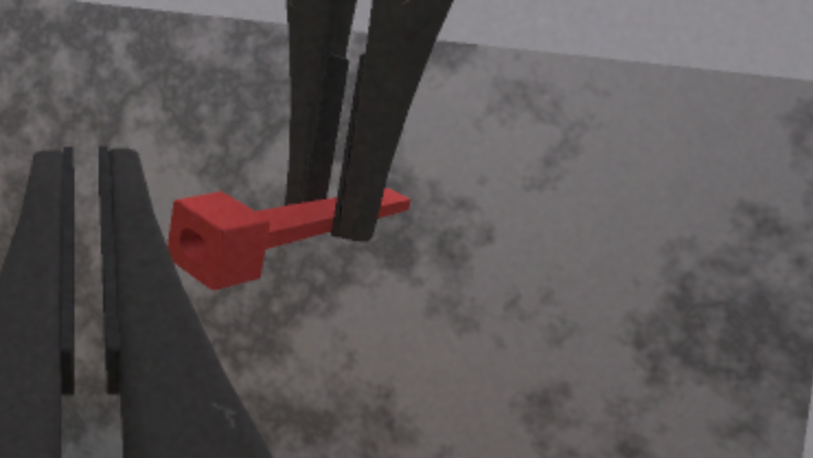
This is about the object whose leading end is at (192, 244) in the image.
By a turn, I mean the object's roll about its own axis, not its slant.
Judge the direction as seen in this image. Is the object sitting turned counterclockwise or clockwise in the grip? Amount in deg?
clockwise, 14.7 deg
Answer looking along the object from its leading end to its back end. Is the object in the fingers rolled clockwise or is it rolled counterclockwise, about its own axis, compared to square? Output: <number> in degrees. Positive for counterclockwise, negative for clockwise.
-14.7
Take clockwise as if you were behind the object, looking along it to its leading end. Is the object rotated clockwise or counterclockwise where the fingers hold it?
counterclockwise
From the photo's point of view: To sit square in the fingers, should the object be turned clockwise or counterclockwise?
counterclockwise
